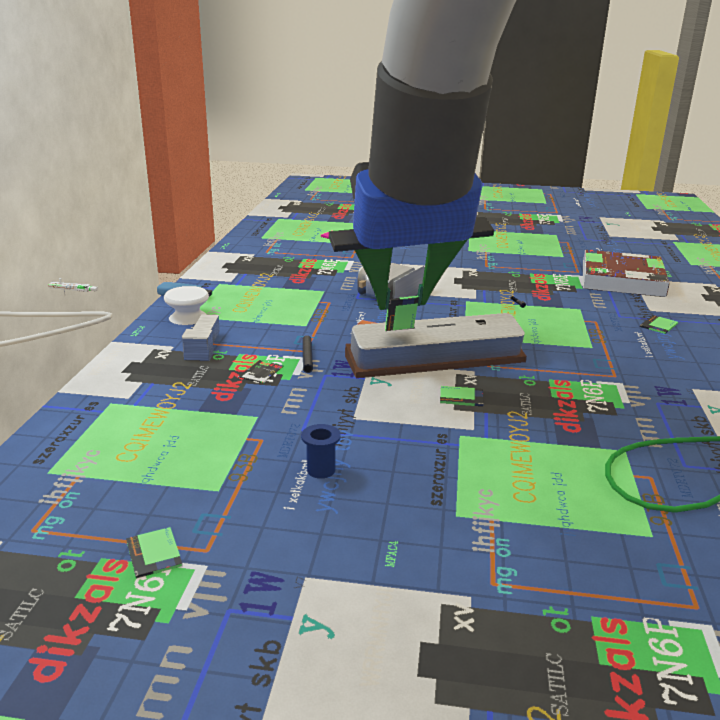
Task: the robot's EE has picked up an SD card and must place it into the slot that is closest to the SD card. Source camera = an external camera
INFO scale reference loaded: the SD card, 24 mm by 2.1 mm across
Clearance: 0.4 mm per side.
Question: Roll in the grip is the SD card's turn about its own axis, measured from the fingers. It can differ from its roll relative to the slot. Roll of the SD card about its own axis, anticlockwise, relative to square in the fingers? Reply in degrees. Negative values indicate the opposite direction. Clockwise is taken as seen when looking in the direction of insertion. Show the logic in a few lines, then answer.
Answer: Across its leading end, its midline runs from (385, 330) to (413, 327)
Square in the fingers, that would run from (385, 330) to (413, 327)
So it's rolled about 0°
Answer: 0
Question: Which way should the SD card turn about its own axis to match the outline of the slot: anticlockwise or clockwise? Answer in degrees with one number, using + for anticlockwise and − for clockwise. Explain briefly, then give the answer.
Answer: Across its leading end, its midline runs from (385, 330) to (413, 327)
Matched to the slot, that would run from (384, 330) to (413, 327)
So it's rolled about 2° anticlockwise
Answer: -2
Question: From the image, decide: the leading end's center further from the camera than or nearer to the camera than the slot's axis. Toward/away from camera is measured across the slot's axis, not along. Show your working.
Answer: Leading end at (399, 328), slot at (400, 328)
Gap along the axis ≈ 3.1 mm
Pushed straight in, it lands at (399, 332)
Its miss has a component of 3.4 px nearer to the camera
Scale that way ≈ 0.68 px/mm
Offset = 3.4 / 0.68 = 5.0 mm
Answer: nearer
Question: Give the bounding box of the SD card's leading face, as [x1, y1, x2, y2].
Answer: [384, 326, 413, 331]
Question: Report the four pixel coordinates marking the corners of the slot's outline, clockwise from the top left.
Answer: (385, 329), (414, 326), (415, 328), (386, 331)
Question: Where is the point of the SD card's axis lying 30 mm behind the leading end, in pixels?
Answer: (403, 300)
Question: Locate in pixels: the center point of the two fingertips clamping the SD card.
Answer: (402, 306)
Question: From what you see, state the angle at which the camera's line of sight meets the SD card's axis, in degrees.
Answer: 49°
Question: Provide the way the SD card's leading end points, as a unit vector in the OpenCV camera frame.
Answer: [-0.07, 0.72, 0.69]
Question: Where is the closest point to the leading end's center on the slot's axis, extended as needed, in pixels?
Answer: (400, 325)
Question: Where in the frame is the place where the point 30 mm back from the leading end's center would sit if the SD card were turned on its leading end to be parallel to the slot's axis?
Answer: (402, 296)
